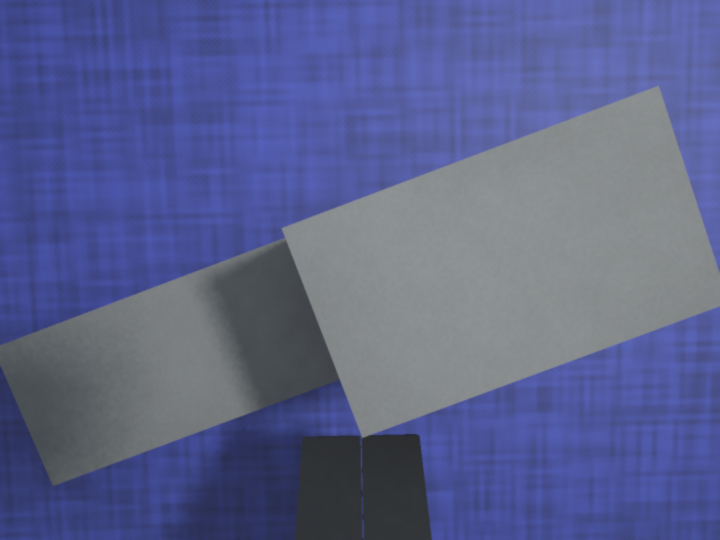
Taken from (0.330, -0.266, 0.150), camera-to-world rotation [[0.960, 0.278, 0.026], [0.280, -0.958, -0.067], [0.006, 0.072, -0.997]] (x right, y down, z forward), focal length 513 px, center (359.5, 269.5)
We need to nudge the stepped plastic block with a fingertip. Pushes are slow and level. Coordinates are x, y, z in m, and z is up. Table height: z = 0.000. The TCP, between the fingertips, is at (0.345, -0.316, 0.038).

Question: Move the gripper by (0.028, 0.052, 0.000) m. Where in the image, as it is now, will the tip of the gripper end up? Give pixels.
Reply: (549, 276)

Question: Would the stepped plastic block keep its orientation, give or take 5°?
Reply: No.

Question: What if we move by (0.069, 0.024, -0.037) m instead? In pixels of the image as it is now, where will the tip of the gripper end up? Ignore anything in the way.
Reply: (603, 393)

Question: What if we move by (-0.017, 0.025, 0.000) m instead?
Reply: (317, 336)
